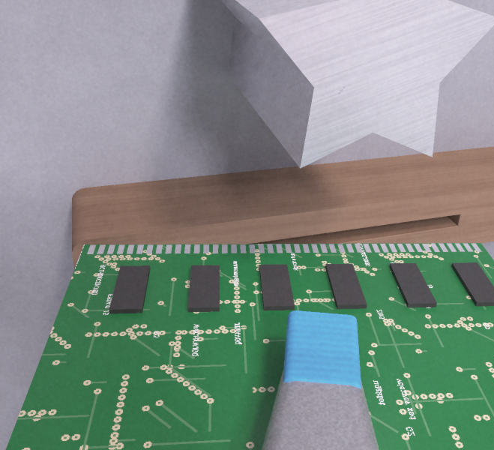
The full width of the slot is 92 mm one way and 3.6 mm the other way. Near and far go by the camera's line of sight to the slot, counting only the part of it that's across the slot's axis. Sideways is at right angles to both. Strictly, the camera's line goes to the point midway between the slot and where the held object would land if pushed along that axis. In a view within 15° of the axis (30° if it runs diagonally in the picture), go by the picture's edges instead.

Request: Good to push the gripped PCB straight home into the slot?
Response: Not yet. Tilt the gripped PCB's tail end 10° right and 7° to the far side, pivoting on its leading end. Shift the gripped PCB 0.002 m right and 0.008 m to the far side. Then push it straight in.
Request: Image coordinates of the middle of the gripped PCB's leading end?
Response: (291, 246)
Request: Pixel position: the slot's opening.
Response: (298, 243)
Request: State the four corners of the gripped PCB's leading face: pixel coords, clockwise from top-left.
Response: (94, 244), (471, 242), (470, 248), (95, 250)
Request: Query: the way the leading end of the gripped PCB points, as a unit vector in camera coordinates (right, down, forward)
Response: [-0.12, -0.50, 0.86]
